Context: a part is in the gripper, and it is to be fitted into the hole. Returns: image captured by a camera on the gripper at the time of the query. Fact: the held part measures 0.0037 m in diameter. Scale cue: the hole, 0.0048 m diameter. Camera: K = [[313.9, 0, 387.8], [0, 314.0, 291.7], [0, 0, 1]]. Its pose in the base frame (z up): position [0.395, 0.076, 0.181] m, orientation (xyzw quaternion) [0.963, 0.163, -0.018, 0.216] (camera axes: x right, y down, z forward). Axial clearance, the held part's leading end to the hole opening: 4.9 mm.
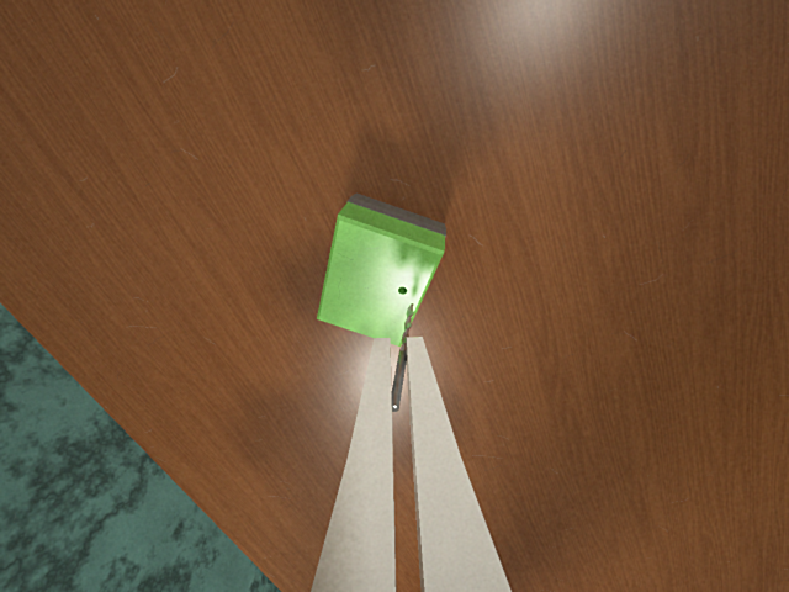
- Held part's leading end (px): [411, 305]
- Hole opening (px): [402, 290]
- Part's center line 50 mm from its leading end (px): [397, 385]
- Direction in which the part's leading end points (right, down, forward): [0.16, -0.57, 0.81]
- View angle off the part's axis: 38°
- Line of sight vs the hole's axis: 35°
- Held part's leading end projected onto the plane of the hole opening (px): [412, 299]
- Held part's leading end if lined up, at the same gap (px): [401, 296]

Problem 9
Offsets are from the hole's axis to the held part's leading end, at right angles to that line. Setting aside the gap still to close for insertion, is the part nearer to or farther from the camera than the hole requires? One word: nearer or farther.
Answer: farther

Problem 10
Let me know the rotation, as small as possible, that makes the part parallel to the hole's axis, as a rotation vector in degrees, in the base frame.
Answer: [0, 0, 0]

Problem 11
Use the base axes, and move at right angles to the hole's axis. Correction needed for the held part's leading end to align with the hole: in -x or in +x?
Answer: -x

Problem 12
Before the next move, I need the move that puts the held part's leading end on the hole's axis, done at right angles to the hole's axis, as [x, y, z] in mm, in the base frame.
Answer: [-6.6, 3.5, 0.7]

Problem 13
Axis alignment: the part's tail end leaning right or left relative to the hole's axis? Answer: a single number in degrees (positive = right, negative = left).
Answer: 0
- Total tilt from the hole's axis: 0°
